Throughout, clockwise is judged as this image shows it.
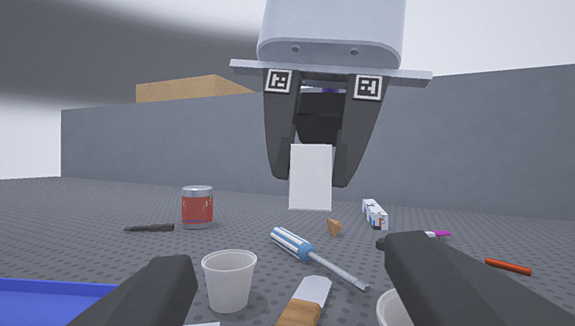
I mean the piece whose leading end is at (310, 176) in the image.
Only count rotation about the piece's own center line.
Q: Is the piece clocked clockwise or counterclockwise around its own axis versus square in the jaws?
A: counterclockwise
